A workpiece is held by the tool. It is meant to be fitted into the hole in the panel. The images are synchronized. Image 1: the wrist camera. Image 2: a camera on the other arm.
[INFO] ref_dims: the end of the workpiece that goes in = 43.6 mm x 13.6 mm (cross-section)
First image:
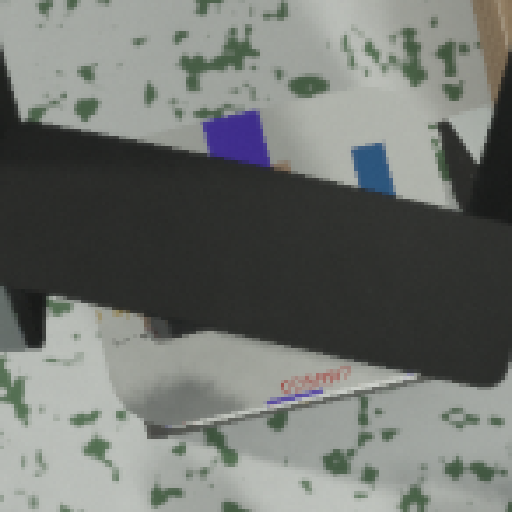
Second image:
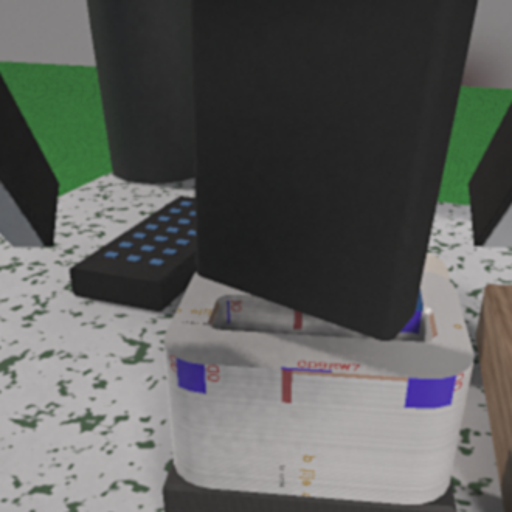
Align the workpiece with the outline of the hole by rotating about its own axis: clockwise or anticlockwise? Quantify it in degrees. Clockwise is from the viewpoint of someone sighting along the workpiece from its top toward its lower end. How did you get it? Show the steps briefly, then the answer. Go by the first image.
Across its lower end, its midline runs from [120, 267] to [391, 326]
Matched to the hole, that would run from [120, 326] to [391, 267]
So it's rolled about 25° clockwise
=> 25° anticlockwise
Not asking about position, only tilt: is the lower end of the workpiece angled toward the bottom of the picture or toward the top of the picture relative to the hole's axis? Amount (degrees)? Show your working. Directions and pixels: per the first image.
Lower end at [256, 295]
50 mm back along its center line: [256, 280]
If it were straight, that would be at [230, 253]
The difference has a component of 27.0 px toward the bottom of the picture
At about 8.27 px/mm, that's 27.0 / 8.27 = 3.3 mm
Its top leans asin(3.3 / 50) = 4° that way, so its lower end points toward the top of the picture
=> 4° up
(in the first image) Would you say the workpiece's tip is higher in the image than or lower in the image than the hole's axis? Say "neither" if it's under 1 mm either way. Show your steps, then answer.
Lower end at [256, 295], hole at [277, 269]
Gap along the axis ≈ 7.4 mm
Pushed straight in, it lands at [258, 300]
Its miss has a component of 31.1 px toward the bottom of the picture
Scale that way ≈ 6.04 px/mm
Offset = 31.1 / 6.04 = 5.1 mm
=> lower
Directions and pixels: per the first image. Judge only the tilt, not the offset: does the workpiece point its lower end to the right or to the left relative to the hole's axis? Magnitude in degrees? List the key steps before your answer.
Lower end at [256, 295]
50 mm back along its center line: [256, 280]
If it were straight, that would be at [230, 253]
The difference has a component of 25.3 px to the right
At about 8.46 px/mm, that's 25.3 / 8.46 = 3.0 mm
Its top leans asin(3.0 / 50) = 3° that way, so its lower end points to the left
=> 3° left
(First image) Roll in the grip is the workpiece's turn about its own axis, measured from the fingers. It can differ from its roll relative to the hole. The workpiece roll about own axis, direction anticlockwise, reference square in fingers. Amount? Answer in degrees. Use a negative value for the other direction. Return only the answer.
-12
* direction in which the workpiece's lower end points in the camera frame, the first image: [0.00, -0.19, 0.98]
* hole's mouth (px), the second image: [322, 316]
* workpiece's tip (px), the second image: [302, 292]
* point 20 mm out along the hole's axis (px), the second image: [327, 224]
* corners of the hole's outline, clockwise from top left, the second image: [222, 295], [427, 306], [434, 340], [210, 327]
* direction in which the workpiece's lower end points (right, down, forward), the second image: [-0.04, 0.80, 0.60]
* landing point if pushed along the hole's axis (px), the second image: [300, 325]
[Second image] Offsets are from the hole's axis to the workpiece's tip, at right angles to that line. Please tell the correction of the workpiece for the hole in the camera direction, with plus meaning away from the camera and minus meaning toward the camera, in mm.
+4.2 mm
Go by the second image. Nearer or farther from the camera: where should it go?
farther
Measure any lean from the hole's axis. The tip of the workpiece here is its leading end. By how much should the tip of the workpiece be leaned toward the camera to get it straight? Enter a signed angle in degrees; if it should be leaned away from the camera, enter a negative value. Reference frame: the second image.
4°
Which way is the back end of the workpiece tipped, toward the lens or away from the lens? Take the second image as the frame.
Toward the lens
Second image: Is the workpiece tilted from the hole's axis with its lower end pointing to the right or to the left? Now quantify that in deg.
2° left
